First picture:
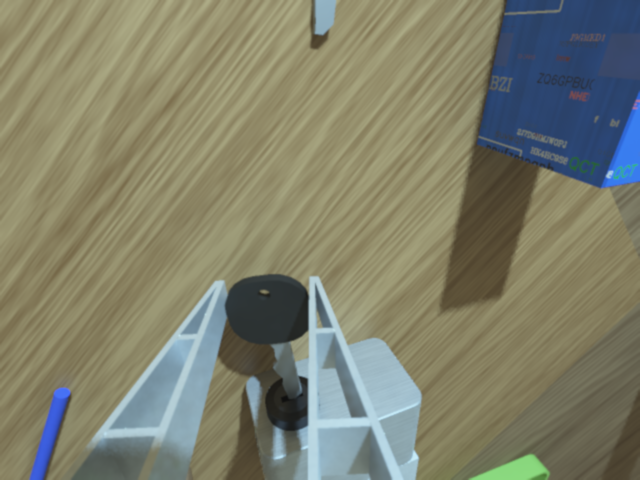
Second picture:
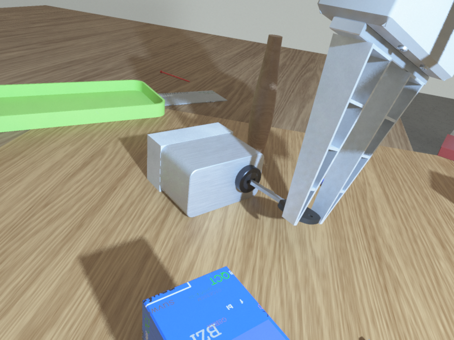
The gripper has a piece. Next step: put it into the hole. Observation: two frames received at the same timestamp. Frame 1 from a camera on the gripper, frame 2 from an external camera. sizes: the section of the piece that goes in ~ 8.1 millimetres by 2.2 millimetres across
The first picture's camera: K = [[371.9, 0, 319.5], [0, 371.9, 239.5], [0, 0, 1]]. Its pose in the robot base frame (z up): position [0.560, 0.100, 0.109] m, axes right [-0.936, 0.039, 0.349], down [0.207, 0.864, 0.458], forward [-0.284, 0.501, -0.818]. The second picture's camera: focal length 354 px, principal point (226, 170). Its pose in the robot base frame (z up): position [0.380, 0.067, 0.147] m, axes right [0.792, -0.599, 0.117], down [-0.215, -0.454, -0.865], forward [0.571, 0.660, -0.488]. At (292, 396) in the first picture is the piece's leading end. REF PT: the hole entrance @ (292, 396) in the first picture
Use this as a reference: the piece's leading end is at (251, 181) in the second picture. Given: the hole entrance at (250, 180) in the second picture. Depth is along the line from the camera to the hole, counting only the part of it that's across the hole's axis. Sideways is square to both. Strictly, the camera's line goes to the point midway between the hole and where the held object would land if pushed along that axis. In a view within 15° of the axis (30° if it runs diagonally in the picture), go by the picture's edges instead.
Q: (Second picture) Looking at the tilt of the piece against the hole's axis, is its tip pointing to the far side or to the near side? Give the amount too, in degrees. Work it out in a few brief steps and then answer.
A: If it were straight, the piece would be seen about 53° from end-on
It's seen about 57° from end-on
Its tail end leans 57 - 53 = 4° to the far side, so its tip points to the near side
Answer: near side, 4°

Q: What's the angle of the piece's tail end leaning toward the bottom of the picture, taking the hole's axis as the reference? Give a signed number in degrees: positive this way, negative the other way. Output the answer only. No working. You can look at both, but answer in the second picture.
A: -3

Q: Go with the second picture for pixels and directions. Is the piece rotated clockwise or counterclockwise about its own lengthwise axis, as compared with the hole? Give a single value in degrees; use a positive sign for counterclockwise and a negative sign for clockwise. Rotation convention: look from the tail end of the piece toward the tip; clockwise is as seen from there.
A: -19
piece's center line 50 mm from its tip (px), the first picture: (266, 298)
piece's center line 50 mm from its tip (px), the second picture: (305, 215)
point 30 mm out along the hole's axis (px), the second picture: (279, 201)
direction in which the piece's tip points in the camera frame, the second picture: [-0.67, -0.43, 0.60]
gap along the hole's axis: 0.3 mm
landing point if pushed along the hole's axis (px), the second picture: (250, 180)
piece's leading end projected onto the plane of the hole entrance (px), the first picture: (292, 396)
